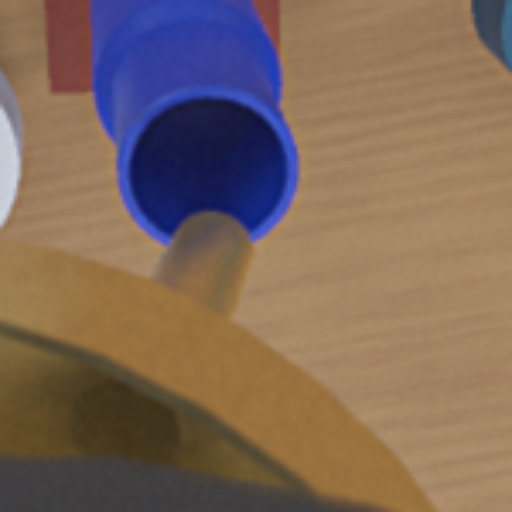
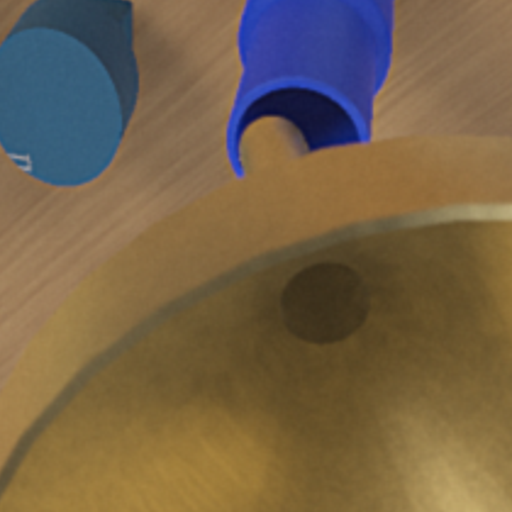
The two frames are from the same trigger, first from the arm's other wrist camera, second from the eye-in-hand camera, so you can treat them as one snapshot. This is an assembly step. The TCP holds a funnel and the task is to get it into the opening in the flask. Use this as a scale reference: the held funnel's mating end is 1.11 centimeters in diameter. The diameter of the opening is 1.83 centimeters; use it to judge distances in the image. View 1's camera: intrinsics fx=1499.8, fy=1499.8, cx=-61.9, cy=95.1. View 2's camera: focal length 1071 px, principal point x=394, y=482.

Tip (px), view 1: x=213, y=250
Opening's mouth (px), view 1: x=207, y=172
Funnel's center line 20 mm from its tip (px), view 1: x=178, y=321
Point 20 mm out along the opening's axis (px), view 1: x=223, y=236
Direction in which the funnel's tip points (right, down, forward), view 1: [0.34, -0.26, 0.91]
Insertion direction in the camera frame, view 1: [0.09, -0.28, 0.96]
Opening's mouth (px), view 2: x=298, y=148
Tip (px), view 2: x=272, y=149
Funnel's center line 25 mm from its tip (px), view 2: x=299, y=228
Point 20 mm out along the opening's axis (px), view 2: x=286, y=220
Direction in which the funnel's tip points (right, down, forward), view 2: [-0.21, -0.60, 0.77]
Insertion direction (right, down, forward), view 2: [0.01, -0.69, 0.72]
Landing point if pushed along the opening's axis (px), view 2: x=279, y=115
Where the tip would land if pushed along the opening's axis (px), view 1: x=205, y=216

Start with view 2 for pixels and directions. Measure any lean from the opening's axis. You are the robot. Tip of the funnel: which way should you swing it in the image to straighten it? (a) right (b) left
a

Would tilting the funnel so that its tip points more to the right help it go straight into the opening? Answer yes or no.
yes

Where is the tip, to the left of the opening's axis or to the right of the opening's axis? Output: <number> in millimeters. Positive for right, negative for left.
-3.5

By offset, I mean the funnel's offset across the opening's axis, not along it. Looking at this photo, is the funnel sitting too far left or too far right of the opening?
It's sitting too far left.

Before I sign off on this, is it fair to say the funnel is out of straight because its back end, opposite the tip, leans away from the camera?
No

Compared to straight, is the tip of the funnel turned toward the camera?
No

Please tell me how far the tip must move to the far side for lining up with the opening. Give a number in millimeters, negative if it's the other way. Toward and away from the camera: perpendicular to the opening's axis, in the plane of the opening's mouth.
+4.3

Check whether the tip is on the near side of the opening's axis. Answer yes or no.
Yes
